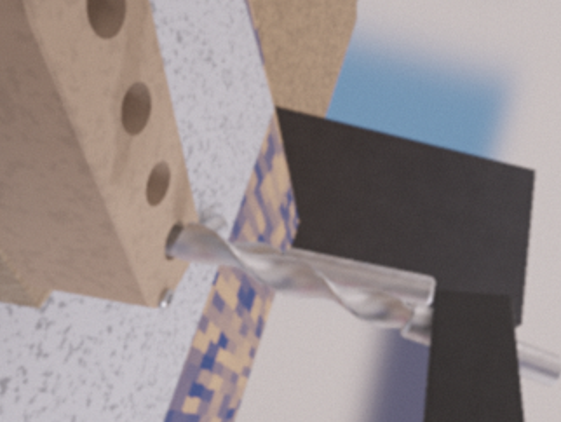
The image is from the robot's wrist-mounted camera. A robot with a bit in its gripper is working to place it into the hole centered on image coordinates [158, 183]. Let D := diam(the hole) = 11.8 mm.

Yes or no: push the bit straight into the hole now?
No. Tilt the bit's back end 9° up in the image and 7° toward the camera, pivoting on its leading end. Shift the bit 11.5 mm up in the image and 13.5 mm away from the camera. Then push it straight in.
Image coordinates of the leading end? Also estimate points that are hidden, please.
(180, 237)
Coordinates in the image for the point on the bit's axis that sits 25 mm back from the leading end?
(289, 276)
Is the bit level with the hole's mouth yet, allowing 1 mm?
No
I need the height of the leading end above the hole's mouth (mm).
13.4
